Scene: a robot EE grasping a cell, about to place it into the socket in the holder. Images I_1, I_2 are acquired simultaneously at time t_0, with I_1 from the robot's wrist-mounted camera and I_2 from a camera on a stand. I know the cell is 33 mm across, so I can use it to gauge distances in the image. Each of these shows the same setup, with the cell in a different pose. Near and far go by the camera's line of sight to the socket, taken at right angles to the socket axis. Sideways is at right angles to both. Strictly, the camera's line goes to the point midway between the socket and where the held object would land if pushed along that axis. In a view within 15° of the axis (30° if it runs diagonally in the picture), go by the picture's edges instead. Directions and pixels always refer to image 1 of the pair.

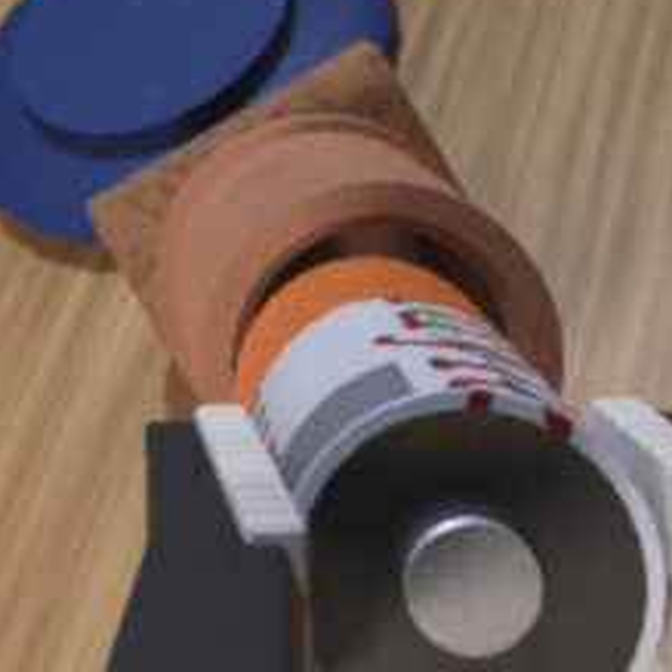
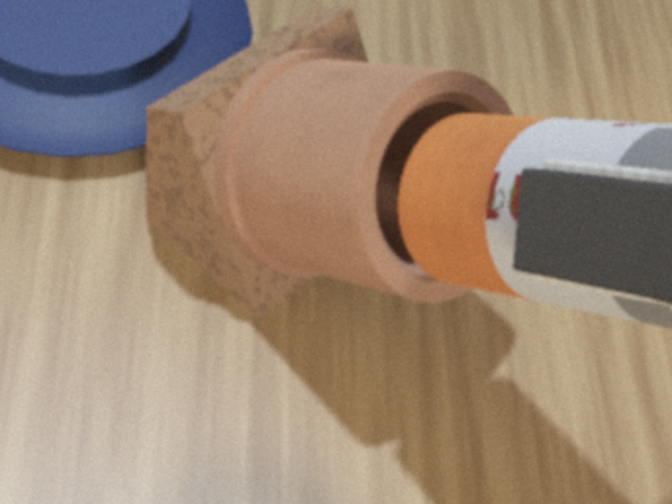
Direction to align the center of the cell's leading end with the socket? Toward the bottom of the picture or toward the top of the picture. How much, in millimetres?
1.3 mm up
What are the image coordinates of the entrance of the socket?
(381, 363)

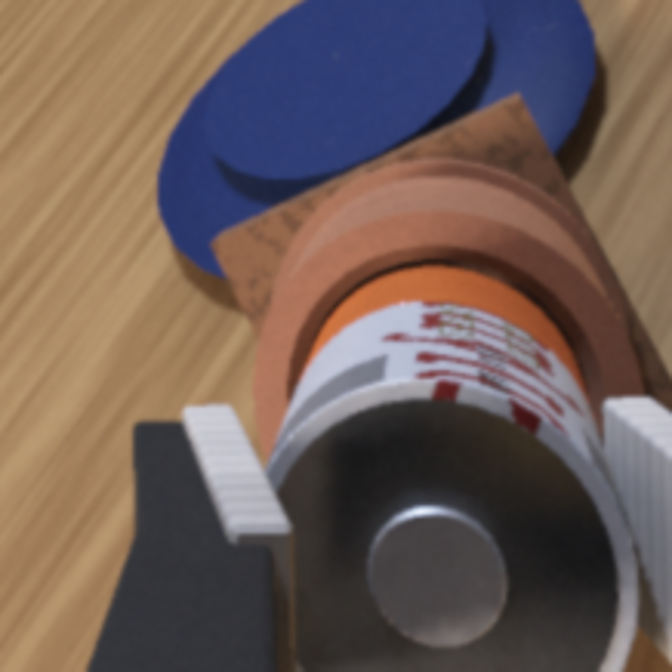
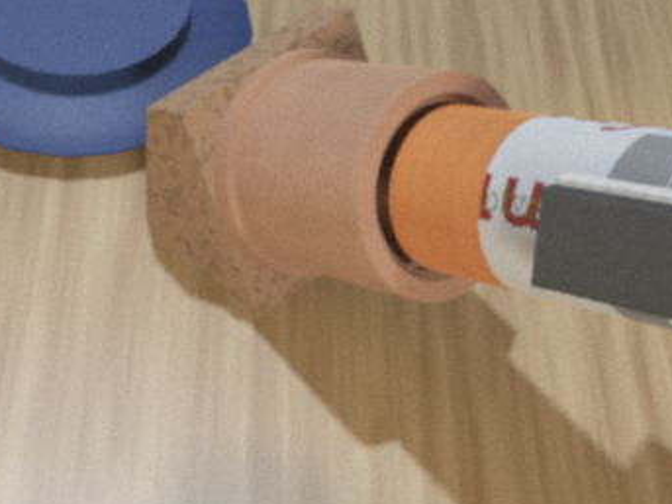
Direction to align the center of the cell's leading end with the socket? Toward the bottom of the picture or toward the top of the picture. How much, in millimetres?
0.1 mm down
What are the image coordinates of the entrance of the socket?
(443, 402)

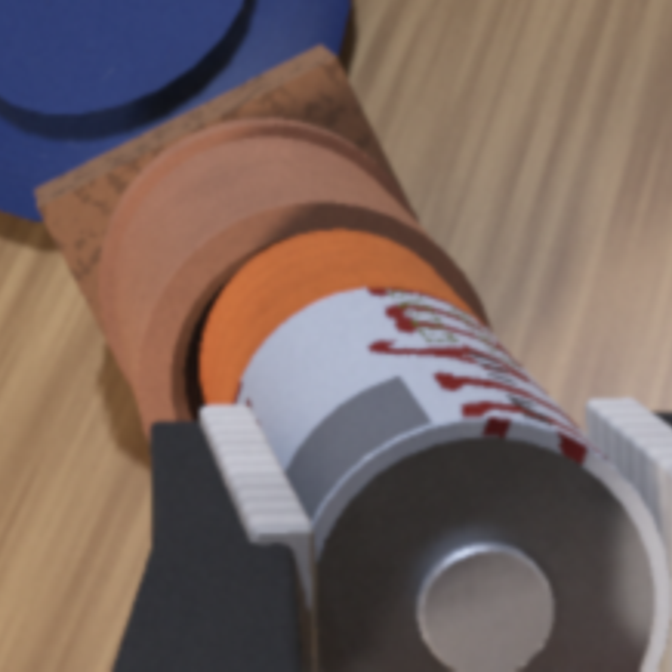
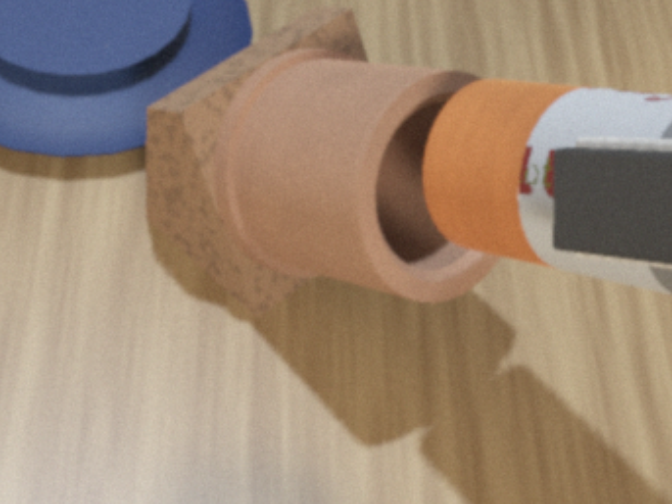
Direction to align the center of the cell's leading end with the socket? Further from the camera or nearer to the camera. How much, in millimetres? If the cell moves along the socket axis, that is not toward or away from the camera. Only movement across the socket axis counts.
4.9 mm further
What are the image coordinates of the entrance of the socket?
(318, 380)

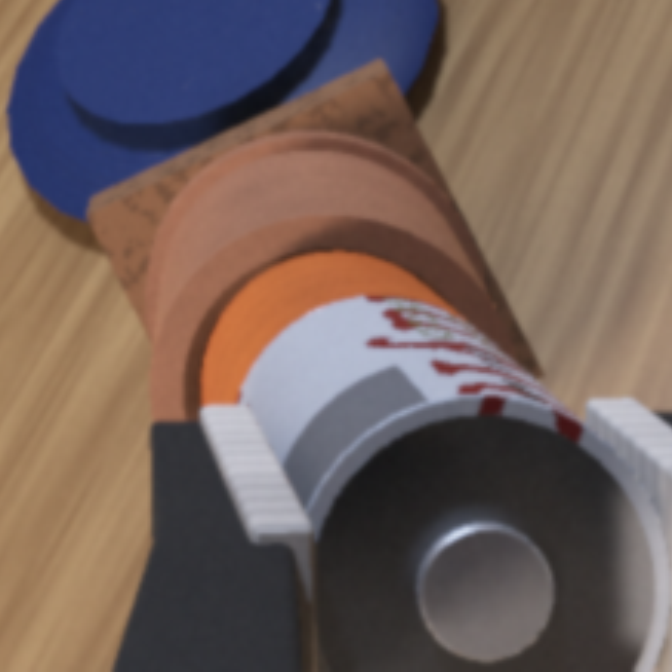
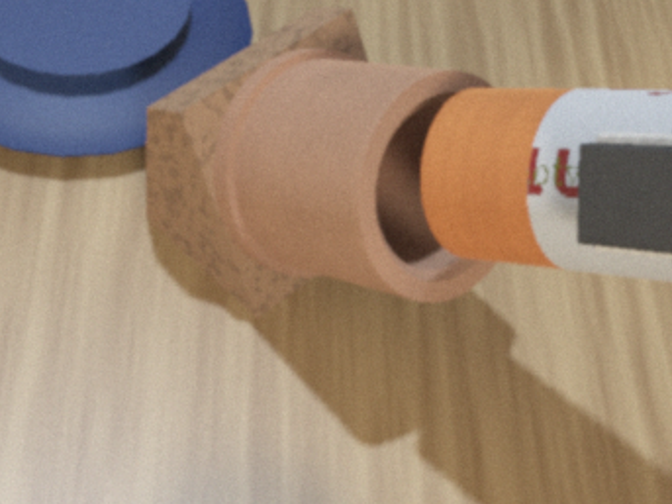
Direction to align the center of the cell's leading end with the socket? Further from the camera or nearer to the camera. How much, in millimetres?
3.7 mm further
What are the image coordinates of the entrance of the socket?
(333, 395)

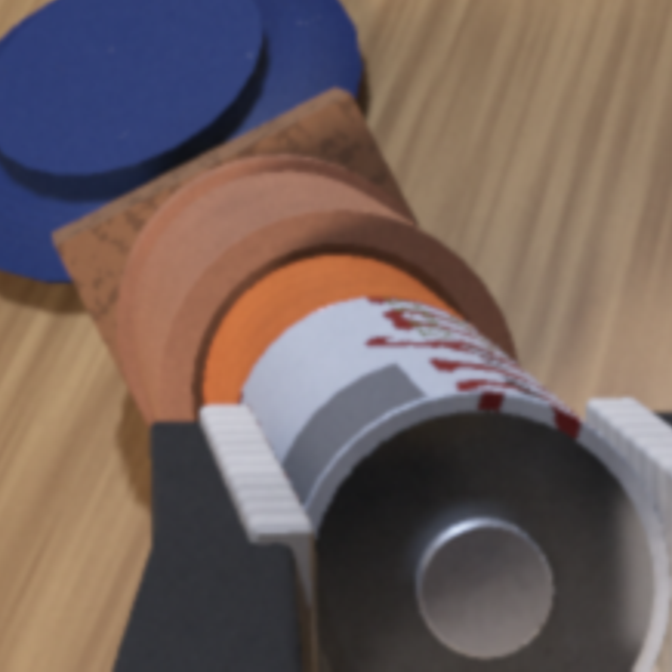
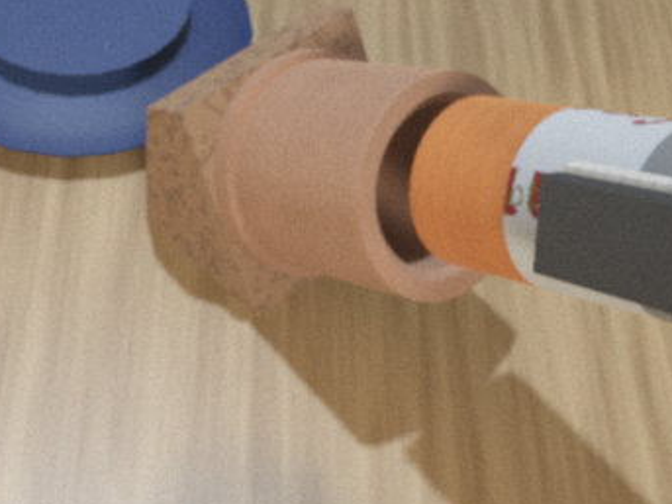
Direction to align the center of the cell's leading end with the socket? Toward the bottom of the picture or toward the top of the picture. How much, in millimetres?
2.5 mm down
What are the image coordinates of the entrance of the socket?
(340, 393)

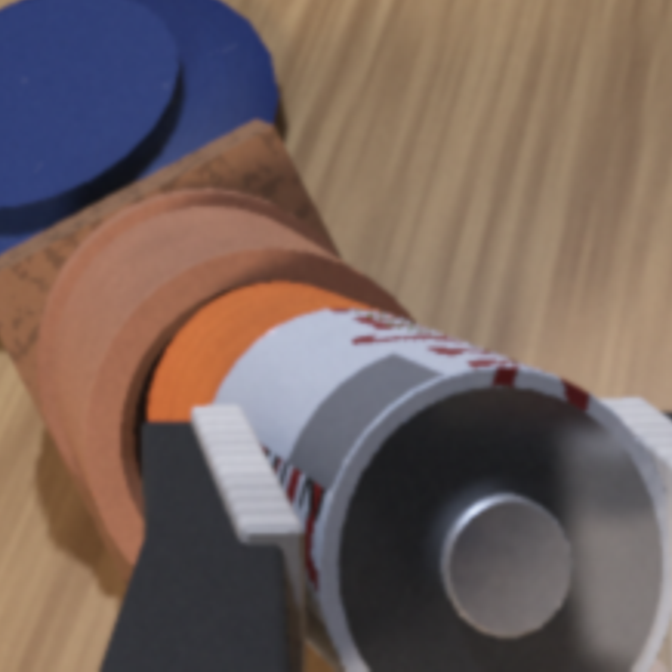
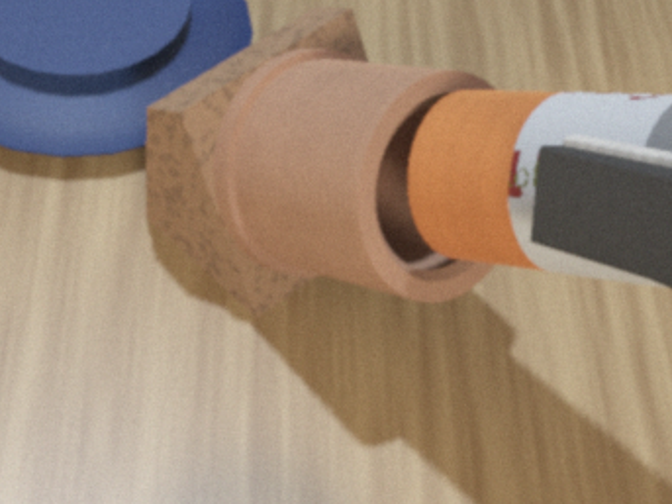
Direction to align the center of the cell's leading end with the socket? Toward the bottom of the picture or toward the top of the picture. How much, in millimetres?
3.2 mm down
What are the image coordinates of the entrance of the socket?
(271, 436)
